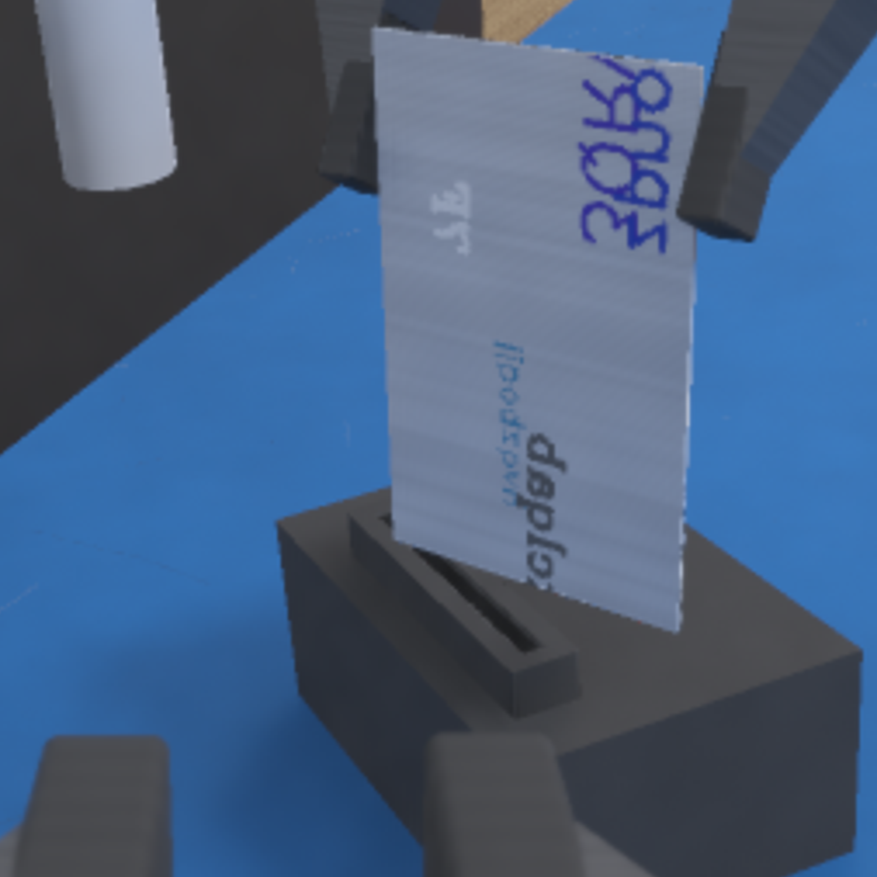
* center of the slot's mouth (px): (453, 574)
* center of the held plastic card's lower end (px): (529, 583)
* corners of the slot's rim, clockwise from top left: (378, 513), (392, 509), (540, 645), (523, 651)
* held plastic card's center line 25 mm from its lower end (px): (528, 442)
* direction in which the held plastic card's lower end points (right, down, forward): [0.07, 0.88, 0.47]
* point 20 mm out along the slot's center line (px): (445, 473)
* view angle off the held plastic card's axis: 60 degrees

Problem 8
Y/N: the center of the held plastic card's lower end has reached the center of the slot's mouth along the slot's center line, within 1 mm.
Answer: no
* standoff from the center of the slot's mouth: 10.5 mm
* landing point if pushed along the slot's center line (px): (532, 639)

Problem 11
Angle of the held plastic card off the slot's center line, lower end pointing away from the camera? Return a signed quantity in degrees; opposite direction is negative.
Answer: -1

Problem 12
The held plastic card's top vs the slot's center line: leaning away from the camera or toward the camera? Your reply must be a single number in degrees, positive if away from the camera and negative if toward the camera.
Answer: 1

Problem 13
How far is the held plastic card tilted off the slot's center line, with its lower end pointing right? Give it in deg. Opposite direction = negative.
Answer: -3

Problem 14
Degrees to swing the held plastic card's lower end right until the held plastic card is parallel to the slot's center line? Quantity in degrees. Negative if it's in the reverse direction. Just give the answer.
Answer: 3

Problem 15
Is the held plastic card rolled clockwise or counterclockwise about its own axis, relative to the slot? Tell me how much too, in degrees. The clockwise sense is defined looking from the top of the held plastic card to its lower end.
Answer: 27 degrees counterclockwise

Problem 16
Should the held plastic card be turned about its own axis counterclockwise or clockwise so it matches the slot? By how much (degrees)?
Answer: 27 degrees clockwise

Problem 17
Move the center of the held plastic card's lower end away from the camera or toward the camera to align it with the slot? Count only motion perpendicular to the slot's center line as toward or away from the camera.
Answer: away

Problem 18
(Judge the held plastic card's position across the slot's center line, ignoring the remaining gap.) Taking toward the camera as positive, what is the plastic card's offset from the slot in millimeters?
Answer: 22.5 mm
